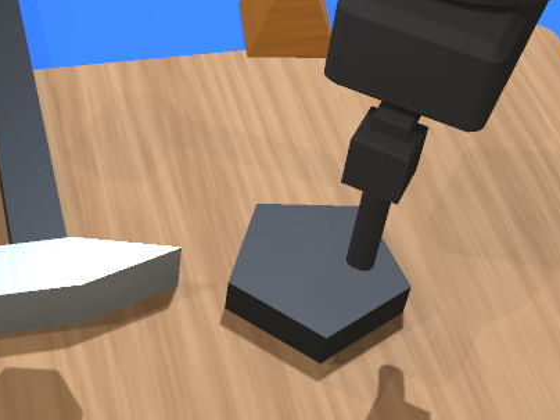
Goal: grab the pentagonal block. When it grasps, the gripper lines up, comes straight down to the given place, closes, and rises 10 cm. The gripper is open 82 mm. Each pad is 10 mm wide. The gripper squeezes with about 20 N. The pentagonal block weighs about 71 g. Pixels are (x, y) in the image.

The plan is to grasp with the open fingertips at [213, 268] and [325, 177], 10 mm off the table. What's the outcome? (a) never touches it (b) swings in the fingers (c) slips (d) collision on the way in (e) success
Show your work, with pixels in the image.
Way in: clear.
The fingers overlap it by 9 mm from their tips.
They meet a corner or a slope.
That's too steep for friction to hold.
Answer: c
